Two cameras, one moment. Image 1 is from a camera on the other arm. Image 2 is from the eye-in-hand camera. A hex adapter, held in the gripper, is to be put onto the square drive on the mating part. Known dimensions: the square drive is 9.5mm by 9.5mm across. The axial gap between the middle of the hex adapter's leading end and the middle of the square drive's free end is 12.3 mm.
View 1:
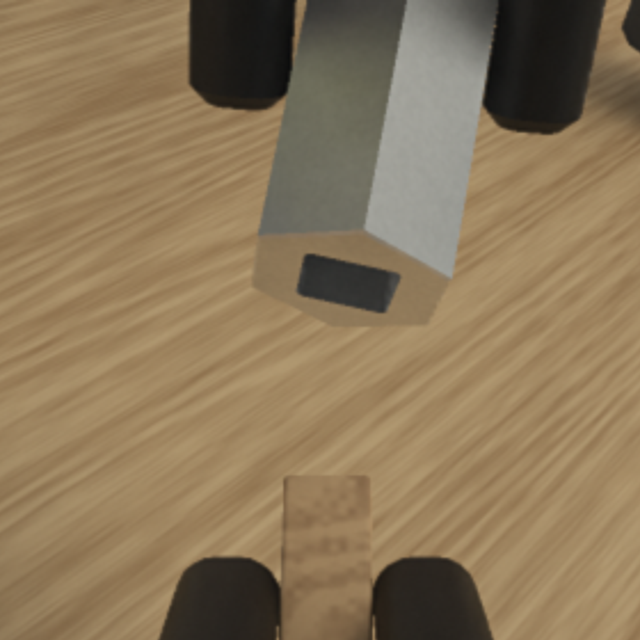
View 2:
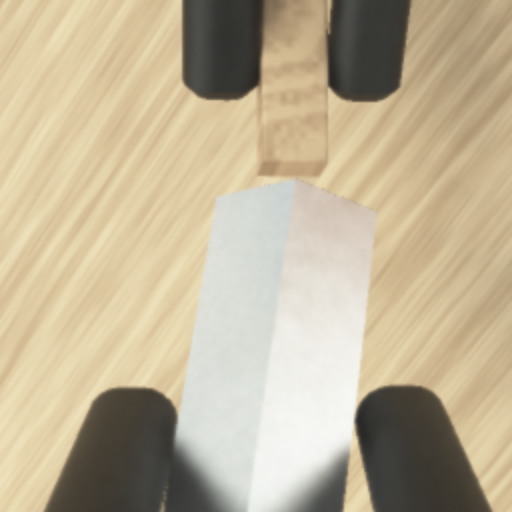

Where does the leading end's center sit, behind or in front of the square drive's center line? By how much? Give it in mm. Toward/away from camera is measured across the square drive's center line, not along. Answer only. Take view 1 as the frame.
in front, 21 mm
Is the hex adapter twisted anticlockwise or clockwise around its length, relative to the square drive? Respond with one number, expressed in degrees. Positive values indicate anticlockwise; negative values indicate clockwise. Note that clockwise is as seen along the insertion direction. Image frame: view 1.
9
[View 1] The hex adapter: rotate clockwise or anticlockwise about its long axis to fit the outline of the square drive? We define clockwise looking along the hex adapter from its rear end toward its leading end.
clockwise
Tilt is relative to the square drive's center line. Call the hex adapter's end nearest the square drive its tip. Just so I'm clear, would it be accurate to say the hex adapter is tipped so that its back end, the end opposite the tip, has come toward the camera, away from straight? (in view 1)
Yes
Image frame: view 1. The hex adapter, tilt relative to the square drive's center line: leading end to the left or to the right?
left
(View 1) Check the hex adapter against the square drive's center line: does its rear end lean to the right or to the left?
right
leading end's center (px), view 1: x=346, y=284
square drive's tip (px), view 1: x=327, y=499
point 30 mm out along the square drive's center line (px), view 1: x=329, y=301
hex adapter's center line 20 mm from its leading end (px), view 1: x=379, y=114
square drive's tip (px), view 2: x=292, y=169
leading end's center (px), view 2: x=297, y=225
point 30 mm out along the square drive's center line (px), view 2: x=293, y=373
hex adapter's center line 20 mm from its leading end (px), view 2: x=276, y=372
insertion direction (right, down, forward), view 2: [-0.01, -1.00, 0.02]
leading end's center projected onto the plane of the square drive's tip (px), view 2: x=296, y=128
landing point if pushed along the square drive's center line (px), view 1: x=347, y=377
